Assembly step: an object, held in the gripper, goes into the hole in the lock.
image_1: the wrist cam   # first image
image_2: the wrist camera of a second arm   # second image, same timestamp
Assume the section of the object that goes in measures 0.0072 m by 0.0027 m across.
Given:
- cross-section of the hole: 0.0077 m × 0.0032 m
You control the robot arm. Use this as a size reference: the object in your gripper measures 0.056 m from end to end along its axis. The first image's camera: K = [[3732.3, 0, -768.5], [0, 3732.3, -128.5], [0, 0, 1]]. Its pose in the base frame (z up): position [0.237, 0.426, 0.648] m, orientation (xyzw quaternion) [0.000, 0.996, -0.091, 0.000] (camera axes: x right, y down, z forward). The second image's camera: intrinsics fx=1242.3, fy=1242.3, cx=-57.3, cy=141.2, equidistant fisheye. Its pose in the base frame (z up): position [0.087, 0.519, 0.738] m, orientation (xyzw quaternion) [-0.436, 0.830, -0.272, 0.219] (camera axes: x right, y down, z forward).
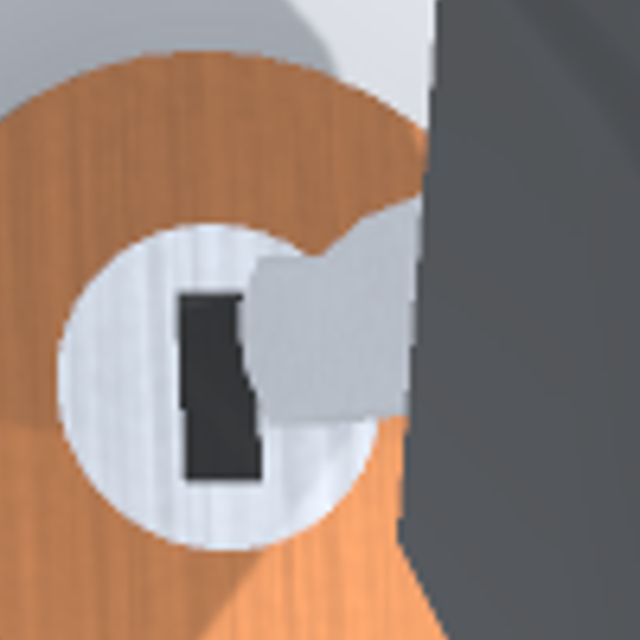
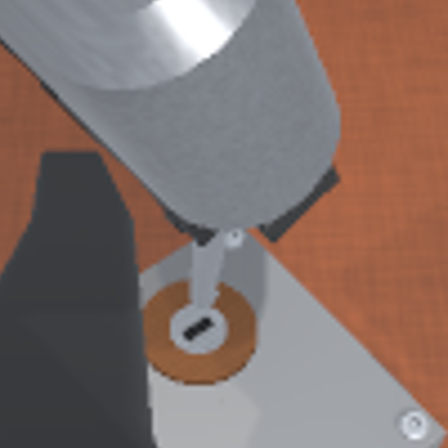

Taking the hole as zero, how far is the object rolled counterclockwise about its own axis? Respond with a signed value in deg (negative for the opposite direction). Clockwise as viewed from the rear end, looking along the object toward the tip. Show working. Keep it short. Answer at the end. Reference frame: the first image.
Across its tip, its midline runs from (274,304) to (277,360)
Matched to the hole, that would run from (274,304) to (277,360)
So it's rolled about 0°
=> 0
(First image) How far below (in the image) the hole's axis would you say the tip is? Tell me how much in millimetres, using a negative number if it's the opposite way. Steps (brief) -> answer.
Tip at (276,332), hole at (218,386)
Gap along the axis ≈ 9.3 mm
Pushed straight in, it lands at (213,345)
Its miss has a component of 40.4 px up in the image
Scale that way ≈ 24.72 px/mm
Offset = 40.4 / 24.72 = 1.6 mm
=> -1.6
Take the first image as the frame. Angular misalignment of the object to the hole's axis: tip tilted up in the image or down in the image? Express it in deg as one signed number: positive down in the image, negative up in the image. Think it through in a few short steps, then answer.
Tip at (276,332)
10 mm back along its center line: (353,315)
If it were straight, that would be at (353,315)
The difference has a component of 0.0 px down in the image
At about 28.14 px/mm, that's 0.0 / 28.14 = 0.0 mm
Its rear end leans asin(0.0 / 10) = 0° that way
=> 0
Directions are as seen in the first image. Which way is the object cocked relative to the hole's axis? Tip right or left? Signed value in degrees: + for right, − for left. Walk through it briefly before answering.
Tip at (276,332)
10 mm back along its center line: (353,315)
If it were straight, that would be at (353,315)
The difference has a component of 0.0 px left
At about 27.96 px/mm, that's 0.0 / 27.96 = 0.0 mm
Its rear end leans asin(0.0 / 10) = 0° that way
=> 0
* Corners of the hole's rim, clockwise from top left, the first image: (175,291), (253,291), (262,481), (183,481)
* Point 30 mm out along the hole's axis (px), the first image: (456,343)
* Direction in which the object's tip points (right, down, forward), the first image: [0.00, 0.18, 0.98]
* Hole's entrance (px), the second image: (198,328)
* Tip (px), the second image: (205,302)
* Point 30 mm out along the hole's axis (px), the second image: (204,253)
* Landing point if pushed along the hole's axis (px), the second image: (203,324)
